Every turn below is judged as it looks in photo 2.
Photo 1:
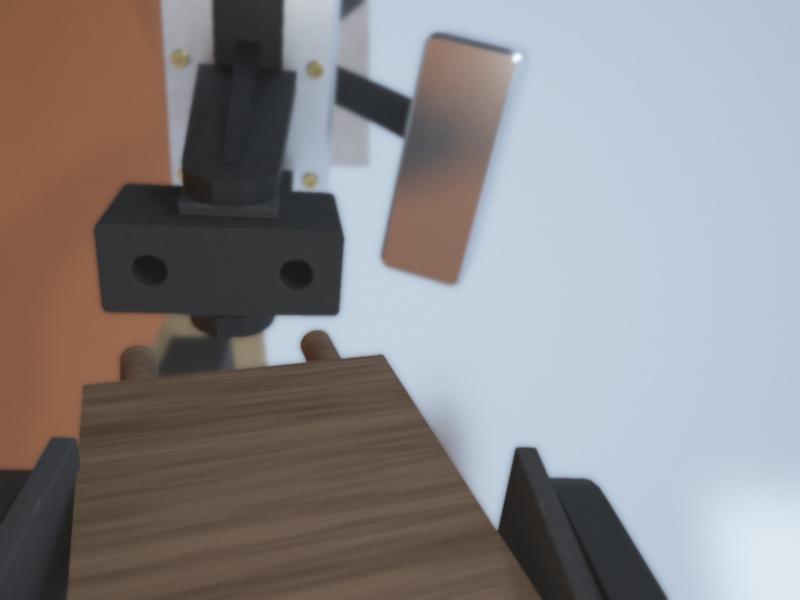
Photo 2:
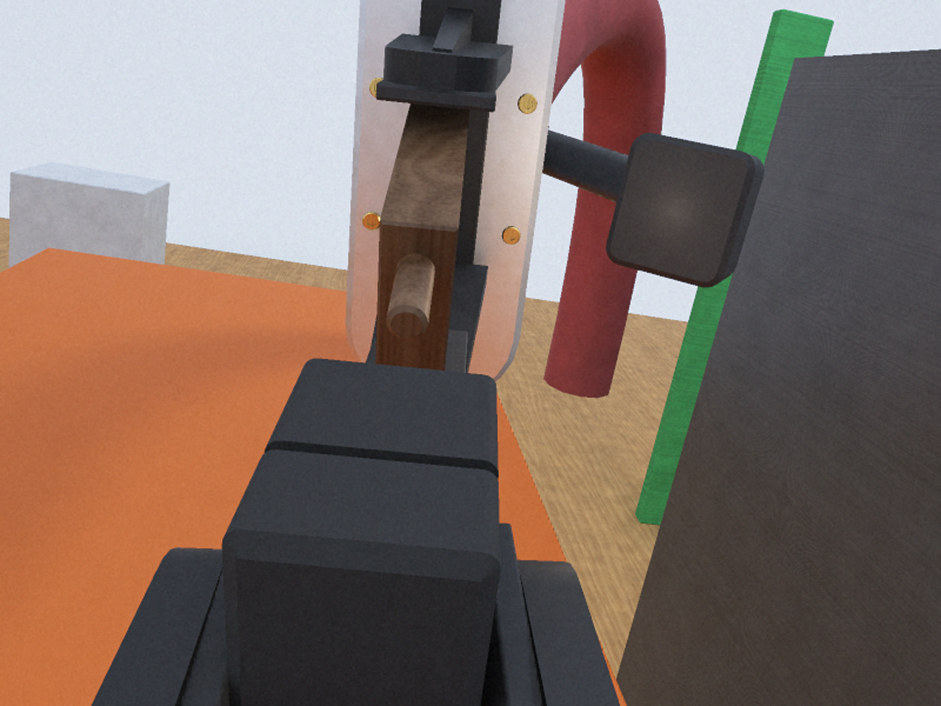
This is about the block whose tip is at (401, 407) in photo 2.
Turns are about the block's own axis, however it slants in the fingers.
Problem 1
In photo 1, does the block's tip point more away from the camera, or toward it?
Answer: Away
